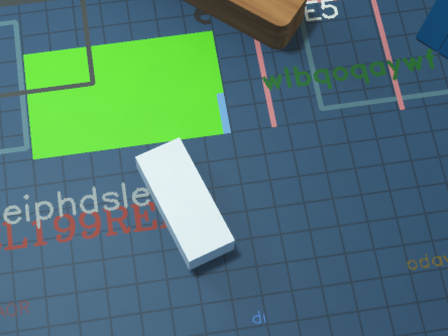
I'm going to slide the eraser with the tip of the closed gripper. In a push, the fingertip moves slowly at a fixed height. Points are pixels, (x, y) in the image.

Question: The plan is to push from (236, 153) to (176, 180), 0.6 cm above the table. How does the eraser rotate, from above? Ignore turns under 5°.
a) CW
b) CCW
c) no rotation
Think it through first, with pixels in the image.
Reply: In the image, it goes mostly left.
The center of mass is at (184, 202).
The push's line passes above the center of mass.
Pushing left, above the center of mass, turns it counterclockwise.
Answer: b
